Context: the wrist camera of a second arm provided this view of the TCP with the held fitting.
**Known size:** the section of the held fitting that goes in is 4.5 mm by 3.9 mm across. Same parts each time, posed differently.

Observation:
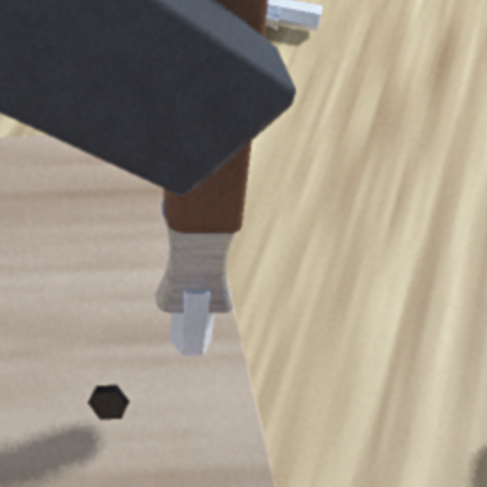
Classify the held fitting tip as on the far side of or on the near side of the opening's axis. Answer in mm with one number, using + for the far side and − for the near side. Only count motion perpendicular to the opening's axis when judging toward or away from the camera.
2
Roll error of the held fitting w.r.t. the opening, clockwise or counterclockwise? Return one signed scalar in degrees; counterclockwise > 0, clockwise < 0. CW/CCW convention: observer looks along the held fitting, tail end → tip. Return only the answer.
-4
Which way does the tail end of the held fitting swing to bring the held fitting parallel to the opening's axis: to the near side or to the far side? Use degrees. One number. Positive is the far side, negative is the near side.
-7
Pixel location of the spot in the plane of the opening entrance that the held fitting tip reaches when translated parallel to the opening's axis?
[182, 397]
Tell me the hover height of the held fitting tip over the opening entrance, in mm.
11 mm

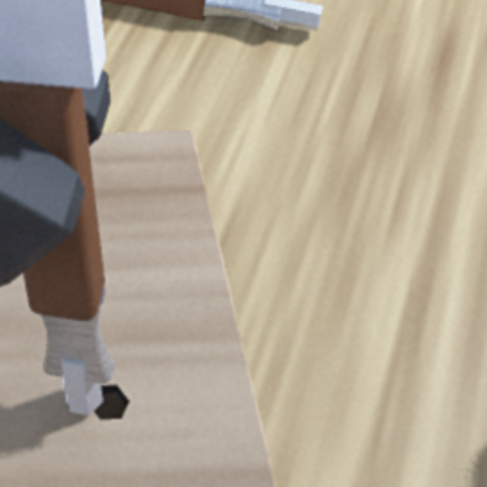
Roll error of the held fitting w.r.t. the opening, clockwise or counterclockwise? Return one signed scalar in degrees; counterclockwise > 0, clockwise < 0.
-17
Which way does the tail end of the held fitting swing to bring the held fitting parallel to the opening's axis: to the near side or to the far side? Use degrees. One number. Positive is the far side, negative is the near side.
-2
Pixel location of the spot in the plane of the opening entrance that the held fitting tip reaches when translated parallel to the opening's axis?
[83, 401]
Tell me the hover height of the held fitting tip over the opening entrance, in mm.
0 mm

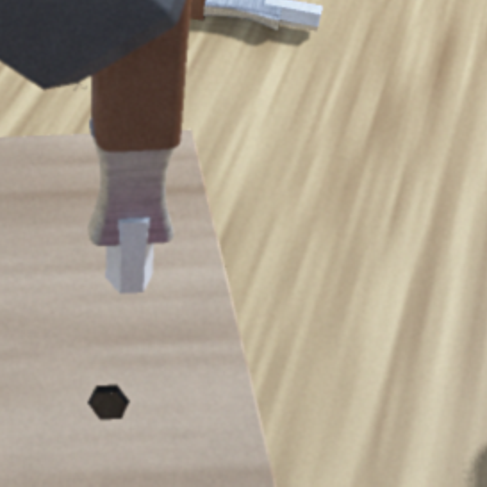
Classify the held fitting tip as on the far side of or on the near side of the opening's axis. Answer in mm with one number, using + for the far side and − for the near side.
-3
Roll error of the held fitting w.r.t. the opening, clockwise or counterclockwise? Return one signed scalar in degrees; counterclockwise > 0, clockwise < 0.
1
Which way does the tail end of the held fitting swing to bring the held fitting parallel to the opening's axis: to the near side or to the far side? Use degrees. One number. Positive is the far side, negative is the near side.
-5
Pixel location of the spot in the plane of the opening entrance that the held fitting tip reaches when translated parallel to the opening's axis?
[117, 425]
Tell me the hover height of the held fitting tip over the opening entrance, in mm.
27 mm

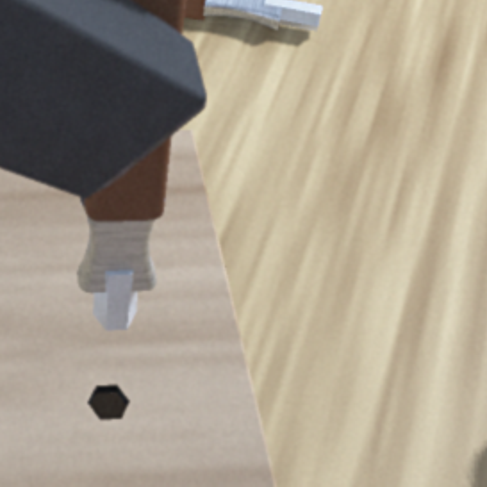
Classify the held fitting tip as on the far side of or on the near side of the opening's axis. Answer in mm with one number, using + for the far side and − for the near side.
0
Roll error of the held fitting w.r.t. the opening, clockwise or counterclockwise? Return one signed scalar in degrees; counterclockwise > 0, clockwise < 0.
0
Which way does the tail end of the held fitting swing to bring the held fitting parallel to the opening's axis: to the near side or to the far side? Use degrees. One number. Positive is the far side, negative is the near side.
0
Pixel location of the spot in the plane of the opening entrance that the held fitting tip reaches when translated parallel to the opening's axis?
[108, 402]
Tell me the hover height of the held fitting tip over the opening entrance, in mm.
17 mm

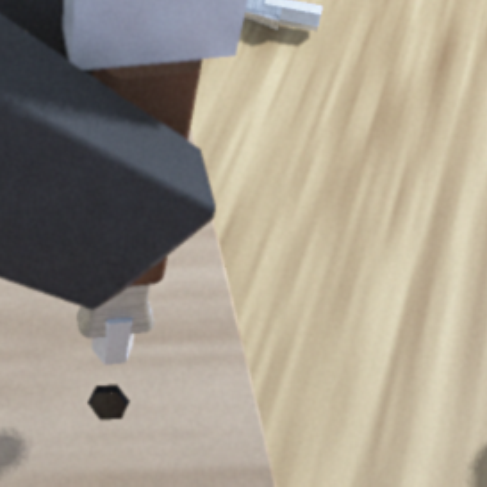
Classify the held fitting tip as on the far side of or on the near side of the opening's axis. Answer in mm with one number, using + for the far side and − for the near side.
0
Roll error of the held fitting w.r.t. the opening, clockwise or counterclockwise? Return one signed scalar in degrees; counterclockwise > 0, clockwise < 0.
4
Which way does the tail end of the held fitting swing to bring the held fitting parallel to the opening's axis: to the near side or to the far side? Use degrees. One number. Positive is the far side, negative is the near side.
7
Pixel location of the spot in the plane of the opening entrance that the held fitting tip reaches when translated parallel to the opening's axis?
[108, 401]
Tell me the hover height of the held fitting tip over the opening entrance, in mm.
11 mm

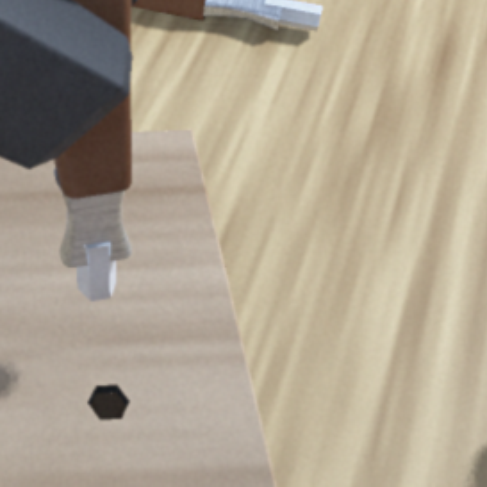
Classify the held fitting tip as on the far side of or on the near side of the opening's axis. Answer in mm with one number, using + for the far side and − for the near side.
8
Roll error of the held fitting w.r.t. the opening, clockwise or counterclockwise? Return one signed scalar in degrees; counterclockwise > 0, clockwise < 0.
7
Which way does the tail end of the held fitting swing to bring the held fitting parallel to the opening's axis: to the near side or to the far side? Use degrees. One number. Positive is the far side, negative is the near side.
-1
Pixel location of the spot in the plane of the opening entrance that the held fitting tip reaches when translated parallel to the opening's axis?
[94, 340]
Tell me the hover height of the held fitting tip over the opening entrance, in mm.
11 mm
